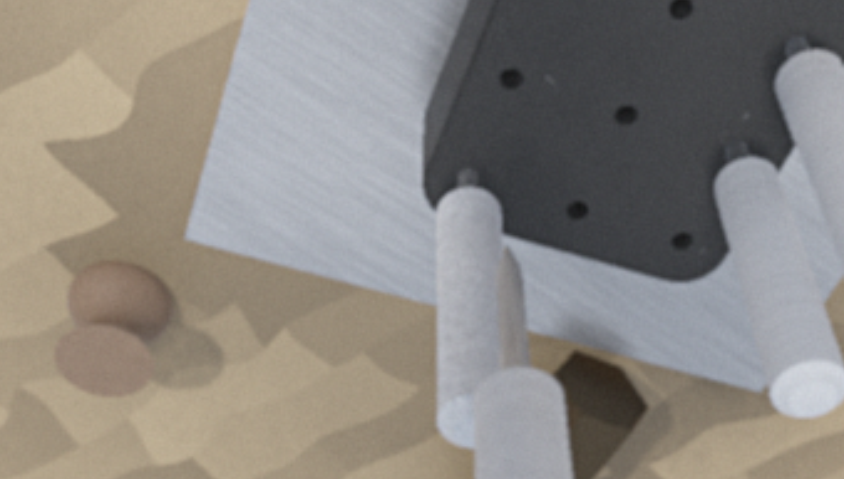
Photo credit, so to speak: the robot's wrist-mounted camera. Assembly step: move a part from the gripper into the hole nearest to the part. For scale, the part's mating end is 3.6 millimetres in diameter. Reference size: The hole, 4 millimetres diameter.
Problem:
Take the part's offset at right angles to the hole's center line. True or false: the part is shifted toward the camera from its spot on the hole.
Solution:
True
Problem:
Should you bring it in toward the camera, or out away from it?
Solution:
Out away from it
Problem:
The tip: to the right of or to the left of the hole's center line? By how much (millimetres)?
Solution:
left, 2 mm
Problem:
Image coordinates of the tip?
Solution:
[506, 247]
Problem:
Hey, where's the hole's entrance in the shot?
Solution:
[511, 79]
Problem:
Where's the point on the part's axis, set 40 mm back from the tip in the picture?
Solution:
[523, 466]
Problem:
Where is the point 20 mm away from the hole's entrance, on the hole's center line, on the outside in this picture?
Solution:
[516, 147]
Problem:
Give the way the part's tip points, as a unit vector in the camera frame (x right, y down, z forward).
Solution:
[-0.03, -0.67, 0.74]
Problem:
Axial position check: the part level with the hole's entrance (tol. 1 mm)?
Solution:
no
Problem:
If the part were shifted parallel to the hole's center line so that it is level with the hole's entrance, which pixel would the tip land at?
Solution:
[494, 67]
